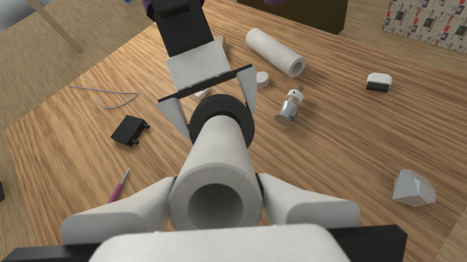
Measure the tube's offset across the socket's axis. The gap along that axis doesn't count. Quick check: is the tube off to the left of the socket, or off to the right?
It's off to the left.
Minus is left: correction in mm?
2 mm
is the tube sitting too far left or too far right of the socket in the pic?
too far left
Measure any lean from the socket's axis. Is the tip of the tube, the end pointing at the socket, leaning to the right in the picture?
Yes
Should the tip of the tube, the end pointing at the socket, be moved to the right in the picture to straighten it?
No
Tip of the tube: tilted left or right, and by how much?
Right by 3°
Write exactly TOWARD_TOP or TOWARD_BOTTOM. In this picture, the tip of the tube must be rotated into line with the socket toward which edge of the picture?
TOWARD_TOP
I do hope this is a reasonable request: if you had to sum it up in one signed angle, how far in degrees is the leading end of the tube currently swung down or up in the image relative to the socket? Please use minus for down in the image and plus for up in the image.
-2°
